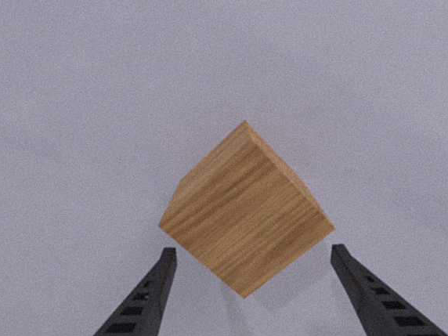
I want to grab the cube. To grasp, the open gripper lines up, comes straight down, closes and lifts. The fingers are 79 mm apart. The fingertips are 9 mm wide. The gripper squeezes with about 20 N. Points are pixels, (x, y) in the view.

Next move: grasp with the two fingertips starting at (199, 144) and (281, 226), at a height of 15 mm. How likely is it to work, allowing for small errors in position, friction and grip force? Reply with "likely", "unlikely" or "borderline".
likely
